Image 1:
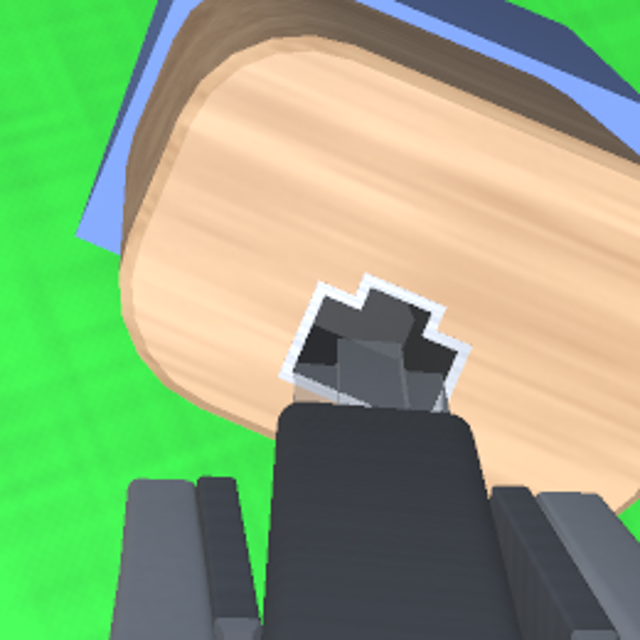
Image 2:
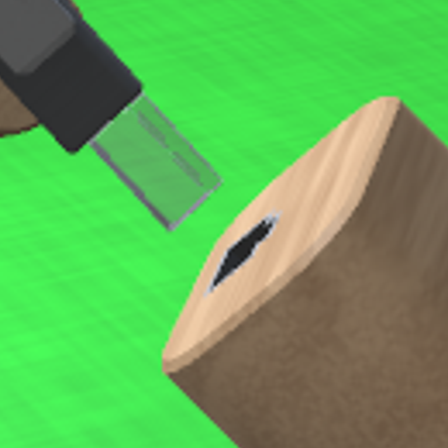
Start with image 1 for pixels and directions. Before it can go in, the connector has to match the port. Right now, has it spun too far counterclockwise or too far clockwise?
counterclockwise
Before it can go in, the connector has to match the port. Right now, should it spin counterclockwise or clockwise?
clockwise
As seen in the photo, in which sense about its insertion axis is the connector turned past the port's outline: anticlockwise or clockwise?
anticlockwise
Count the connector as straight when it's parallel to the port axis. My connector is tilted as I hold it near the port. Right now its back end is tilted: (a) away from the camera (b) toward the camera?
b
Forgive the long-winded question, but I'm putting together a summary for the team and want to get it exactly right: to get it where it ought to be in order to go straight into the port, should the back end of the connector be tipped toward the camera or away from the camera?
Away
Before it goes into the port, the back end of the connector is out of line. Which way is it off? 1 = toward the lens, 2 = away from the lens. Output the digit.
1
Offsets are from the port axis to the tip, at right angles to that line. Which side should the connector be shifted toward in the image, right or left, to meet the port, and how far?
Right, 1.8 mm
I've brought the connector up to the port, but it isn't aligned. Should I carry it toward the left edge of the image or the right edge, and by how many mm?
The right edge, 1.8 mm
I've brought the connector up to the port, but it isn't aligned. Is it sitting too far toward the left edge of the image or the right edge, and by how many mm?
The left edge, 1.8 mm
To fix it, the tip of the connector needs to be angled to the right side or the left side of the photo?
It needs to be angled to the left side.
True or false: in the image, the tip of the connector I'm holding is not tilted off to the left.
True
